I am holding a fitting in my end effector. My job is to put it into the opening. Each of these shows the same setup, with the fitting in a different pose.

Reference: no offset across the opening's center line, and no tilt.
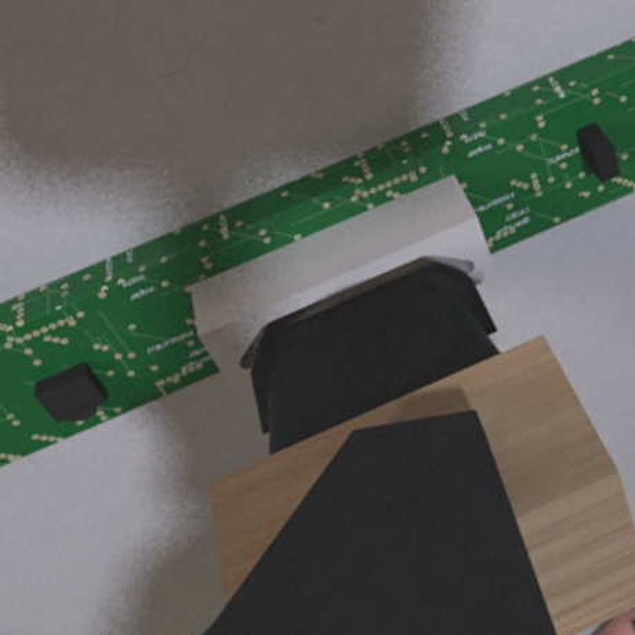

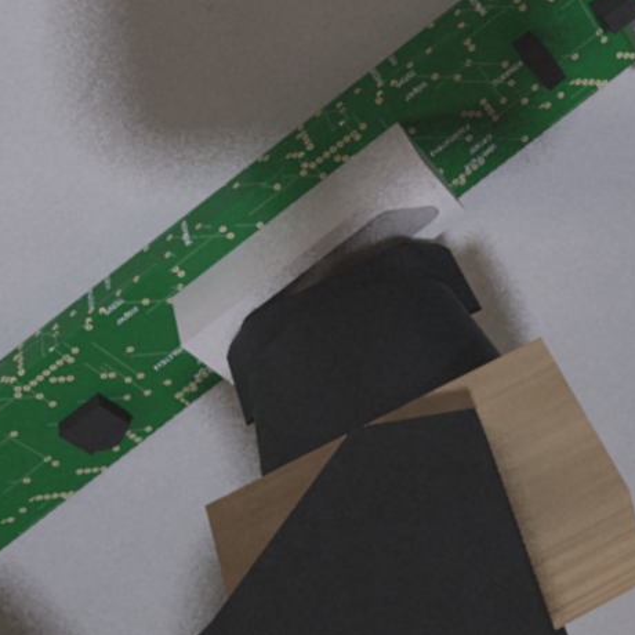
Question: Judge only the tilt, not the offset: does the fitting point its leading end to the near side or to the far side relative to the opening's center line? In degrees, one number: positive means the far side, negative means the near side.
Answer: -10

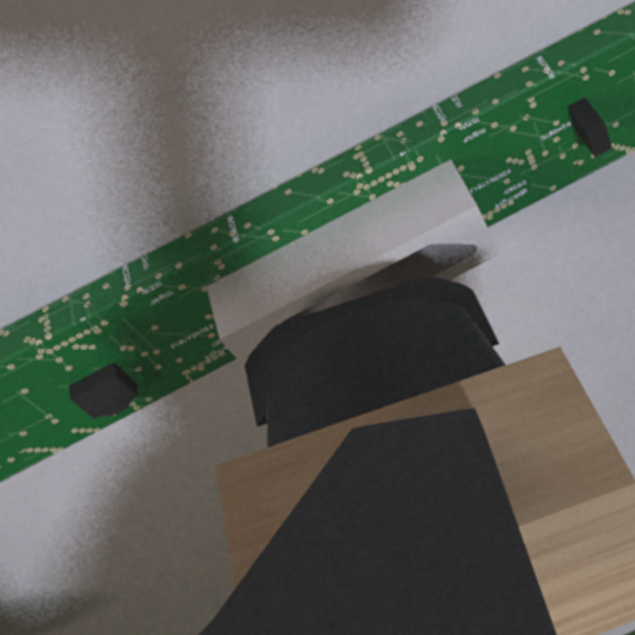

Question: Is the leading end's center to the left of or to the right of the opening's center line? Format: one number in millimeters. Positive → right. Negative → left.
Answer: -2.1

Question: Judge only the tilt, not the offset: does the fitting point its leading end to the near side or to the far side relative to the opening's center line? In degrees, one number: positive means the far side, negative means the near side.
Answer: 7
